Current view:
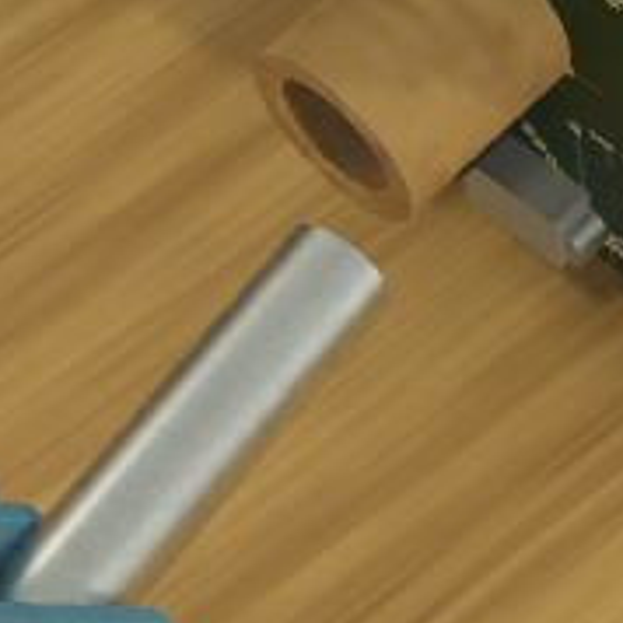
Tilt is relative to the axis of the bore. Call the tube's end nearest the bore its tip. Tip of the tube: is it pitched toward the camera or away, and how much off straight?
Away, 4°
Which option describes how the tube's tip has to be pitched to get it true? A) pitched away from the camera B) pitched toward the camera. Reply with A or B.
B
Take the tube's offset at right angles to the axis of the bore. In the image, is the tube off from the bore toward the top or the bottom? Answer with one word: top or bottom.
bottom
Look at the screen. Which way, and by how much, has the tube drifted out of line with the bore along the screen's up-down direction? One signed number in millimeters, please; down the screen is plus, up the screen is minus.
+6.8 mm
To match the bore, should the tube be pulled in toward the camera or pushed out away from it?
Pushed out
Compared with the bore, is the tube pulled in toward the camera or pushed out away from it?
Pulled in
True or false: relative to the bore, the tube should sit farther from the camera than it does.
True
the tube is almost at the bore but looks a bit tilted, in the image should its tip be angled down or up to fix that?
its tip should be angled down.
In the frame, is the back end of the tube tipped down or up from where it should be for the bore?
down
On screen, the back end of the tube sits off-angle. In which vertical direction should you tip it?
Up
